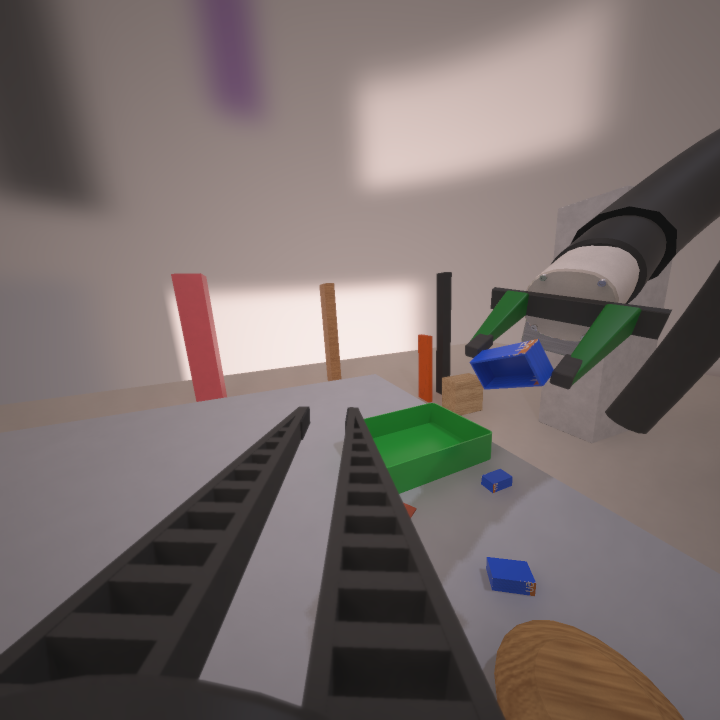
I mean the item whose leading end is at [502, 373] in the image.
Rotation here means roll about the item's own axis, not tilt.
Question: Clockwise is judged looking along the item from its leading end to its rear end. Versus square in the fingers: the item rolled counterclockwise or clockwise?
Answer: counterclockwise
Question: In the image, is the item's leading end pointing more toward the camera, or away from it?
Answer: toward
